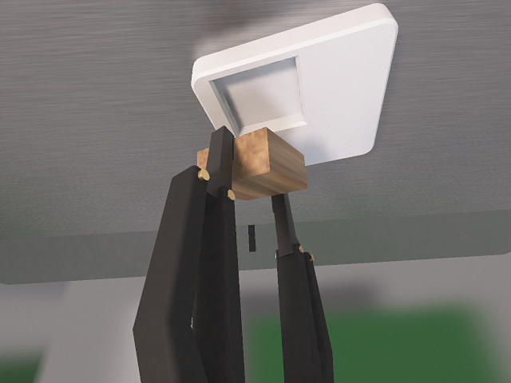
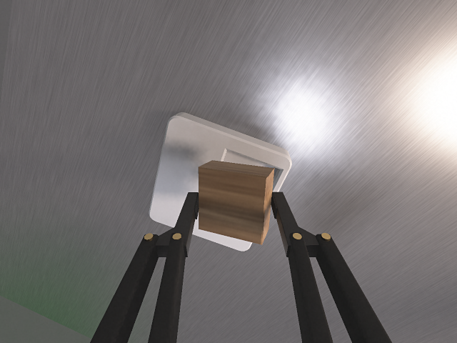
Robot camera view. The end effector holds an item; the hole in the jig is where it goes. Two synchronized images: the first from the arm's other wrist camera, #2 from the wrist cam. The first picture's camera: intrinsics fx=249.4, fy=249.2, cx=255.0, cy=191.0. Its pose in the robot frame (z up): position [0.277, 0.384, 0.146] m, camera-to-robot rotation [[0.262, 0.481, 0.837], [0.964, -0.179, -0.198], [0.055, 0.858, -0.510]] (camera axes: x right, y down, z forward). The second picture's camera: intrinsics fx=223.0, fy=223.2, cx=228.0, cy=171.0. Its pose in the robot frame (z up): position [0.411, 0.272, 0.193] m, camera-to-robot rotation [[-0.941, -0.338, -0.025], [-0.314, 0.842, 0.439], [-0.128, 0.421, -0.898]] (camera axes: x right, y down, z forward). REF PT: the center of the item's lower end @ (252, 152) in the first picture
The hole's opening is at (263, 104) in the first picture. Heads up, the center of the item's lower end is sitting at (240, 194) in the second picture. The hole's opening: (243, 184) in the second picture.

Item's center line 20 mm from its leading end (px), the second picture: (231, 204)
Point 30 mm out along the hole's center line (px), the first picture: (266, 138)
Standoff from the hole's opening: 35 mm
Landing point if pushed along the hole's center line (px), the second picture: (243, 173)

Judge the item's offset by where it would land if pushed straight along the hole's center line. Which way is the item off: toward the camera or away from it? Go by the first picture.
Away from the camera, 6 mm.

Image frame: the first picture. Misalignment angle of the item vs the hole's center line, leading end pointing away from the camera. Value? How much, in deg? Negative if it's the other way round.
-17
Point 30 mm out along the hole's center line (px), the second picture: (241, 202)
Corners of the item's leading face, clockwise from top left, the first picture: (199, 151), (265, 126), (302, 153), (244, 169)
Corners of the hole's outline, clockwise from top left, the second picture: (226, 150), (280, 170), (259, 214), (210, 196)
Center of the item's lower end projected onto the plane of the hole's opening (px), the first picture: (250, 112)

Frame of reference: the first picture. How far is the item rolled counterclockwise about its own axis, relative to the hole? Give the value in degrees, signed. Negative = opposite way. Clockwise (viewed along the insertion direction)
19

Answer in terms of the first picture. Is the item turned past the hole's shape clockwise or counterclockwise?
counterclockwise

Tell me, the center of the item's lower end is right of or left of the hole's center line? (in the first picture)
Left

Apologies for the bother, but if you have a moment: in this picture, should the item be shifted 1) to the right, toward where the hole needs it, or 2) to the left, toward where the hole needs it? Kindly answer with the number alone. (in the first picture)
1

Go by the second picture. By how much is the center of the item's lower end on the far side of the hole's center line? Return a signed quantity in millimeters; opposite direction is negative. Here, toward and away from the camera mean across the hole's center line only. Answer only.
-10

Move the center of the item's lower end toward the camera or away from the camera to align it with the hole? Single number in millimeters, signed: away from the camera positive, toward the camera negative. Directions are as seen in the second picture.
10
